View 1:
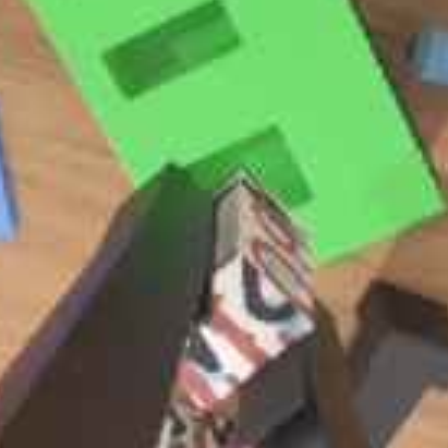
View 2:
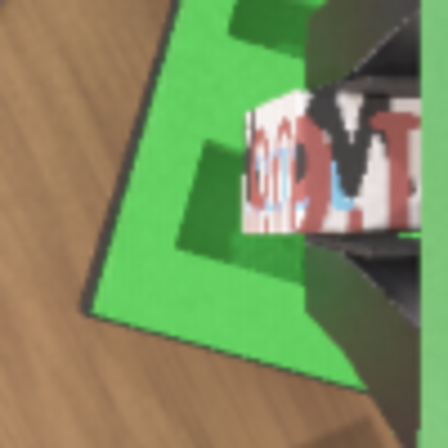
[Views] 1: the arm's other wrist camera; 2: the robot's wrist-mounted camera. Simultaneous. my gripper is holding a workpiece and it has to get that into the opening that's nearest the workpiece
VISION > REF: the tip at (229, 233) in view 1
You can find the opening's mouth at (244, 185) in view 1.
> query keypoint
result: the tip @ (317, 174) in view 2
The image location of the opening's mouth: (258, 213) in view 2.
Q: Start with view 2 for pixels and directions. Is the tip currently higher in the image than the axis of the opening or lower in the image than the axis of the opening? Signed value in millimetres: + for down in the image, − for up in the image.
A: -4

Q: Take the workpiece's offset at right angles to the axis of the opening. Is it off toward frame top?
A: Yes

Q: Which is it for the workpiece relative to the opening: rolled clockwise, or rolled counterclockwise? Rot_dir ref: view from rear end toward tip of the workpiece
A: Counterclockwise

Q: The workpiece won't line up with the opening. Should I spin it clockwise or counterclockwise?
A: Spin it 16° clockwise.

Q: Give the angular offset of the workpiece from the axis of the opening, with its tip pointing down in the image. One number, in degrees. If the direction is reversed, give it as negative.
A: 0
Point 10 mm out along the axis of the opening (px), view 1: (243, 207)
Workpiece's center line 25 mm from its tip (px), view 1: (222, 315)
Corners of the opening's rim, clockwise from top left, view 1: (172, 170), (276, 122), (315, 199), (213, 245)
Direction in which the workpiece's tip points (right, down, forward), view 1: [0.02, -0.35, 0.94]
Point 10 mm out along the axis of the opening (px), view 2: (273, 211)
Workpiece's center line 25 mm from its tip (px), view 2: (373, 163)
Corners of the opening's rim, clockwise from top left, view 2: (205, 137), (341, 178), (311, 288), (173, 248)
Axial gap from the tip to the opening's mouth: 29 mm
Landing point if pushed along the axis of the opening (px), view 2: (268, 184)
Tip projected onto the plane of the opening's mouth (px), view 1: (234, 164)

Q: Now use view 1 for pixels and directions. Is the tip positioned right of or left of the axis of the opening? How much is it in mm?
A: Left, 2 mm

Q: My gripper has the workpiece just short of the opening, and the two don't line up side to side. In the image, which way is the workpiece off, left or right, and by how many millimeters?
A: Left, 2 mm
